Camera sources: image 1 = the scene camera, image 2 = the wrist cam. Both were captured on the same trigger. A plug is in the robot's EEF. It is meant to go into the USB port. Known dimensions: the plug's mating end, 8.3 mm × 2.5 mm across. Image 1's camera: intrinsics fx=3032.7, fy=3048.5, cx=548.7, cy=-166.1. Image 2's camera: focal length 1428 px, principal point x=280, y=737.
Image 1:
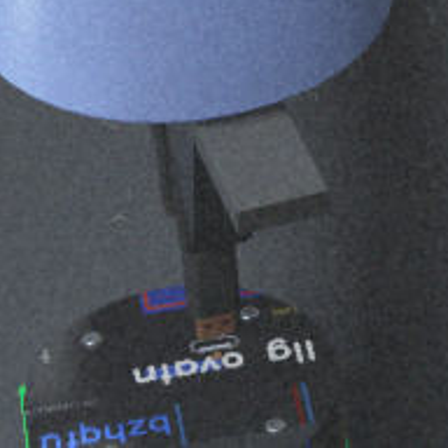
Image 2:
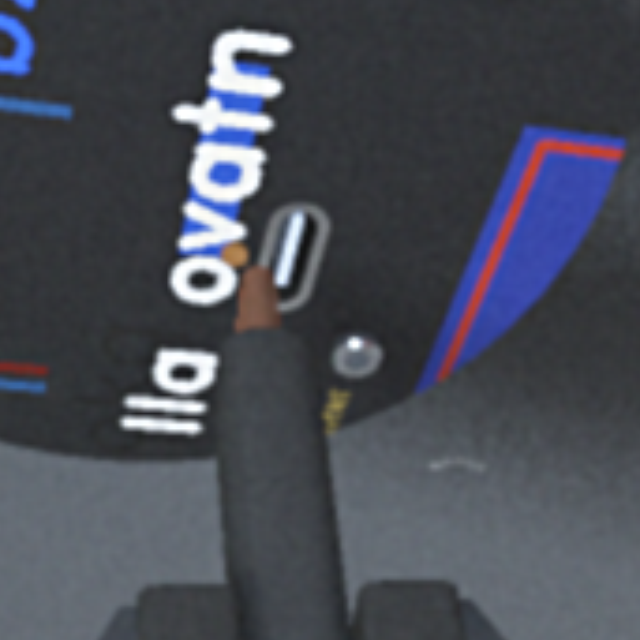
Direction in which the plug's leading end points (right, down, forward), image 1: [0.02, 0.87, 0.49]
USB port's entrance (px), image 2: x=290, y=258
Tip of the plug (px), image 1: x=216, y=333
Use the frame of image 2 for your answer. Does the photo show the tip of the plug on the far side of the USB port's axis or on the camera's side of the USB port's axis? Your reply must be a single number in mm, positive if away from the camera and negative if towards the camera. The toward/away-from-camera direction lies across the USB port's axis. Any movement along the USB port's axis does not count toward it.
-0.4
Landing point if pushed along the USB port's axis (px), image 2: x=251, y=258
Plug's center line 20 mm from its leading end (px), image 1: x=209, y=256
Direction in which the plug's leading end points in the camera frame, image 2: [-0.08, -0.87, 0.48]
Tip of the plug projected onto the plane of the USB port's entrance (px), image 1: x=218, y=352
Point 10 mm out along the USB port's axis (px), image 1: x=211, y=306
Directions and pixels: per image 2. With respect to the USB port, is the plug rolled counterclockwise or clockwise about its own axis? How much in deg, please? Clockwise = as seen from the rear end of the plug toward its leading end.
Counterclockwise, 8°
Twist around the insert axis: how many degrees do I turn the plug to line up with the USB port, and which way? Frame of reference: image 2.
8°, clockwise
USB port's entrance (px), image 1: x=214, y=344
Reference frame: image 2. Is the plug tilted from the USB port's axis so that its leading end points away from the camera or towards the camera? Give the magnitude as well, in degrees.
0°
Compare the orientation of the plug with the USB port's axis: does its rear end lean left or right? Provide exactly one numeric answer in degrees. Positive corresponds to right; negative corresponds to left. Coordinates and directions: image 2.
0
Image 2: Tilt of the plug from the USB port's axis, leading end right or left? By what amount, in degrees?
0°
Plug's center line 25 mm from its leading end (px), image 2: x=284, y=591
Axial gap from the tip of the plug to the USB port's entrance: 5.0 mm
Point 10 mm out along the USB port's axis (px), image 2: x=301, y=358
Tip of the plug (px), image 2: x=255, y=307
